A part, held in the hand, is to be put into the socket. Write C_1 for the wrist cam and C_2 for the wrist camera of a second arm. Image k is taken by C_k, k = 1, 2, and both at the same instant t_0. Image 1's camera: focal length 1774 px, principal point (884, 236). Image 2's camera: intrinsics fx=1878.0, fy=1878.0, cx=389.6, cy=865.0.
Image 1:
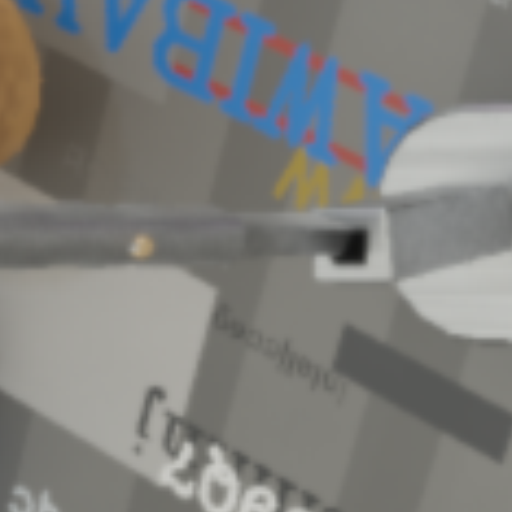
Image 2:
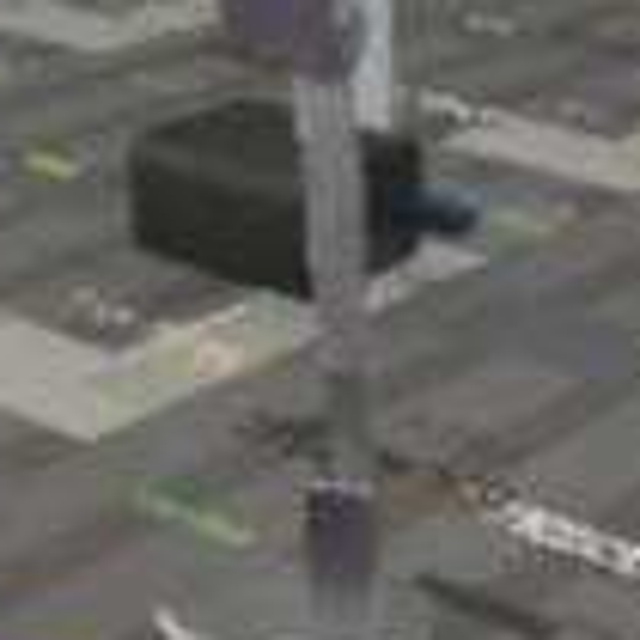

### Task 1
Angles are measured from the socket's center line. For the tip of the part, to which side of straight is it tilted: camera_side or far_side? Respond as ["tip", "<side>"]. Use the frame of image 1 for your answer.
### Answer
["tip", "far_side"]
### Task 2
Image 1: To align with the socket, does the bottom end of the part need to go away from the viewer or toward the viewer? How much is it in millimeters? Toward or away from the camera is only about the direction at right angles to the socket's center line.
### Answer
Toward, 1.4 mm
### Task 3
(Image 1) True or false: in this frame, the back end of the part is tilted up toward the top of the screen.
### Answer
True
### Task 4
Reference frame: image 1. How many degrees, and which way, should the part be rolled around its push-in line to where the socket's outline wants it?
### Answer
17° counterclockwise.
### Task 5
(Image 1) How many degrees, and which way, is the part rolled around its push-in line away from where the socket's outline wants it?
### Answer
17° clockwise.
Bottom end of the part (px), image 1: (329, 235)
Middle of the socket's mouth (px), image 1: (347, 247)
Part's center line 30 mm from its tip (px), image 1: (81, 235)
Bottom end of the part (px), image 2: (356, 476)
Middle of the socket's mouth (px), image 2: (345, 473)
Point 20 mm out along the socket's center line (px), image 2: (346, 311)
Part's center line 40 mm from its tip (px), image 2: (329, 150)
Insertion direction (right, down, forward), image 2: [-0.02, 0.79, 0.61]
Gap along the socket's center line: 0.4 mm
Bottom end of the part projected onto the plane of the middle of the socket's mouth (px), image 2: (356, 479)
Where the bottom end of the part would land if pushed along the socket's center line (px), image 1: (332, 234)
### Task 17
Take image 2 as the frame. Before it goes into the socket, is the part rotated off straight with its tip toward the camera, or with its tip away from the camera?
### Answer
It's rotated with its tip away from the camera.
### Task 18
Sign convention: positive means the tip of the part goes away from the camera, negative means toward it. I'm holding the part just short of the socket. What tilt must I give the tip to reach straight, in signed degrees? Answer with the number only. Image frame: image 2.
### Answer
-7
